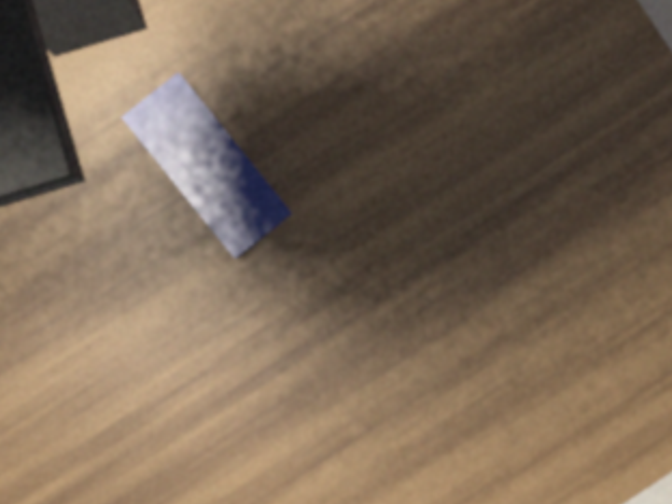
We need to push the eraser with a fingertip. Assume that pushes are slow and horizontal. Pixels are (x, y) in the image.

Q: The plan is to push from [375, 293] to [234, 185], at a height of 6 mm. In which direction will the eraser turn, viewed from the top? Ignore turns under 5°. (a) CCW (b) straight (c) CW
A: b
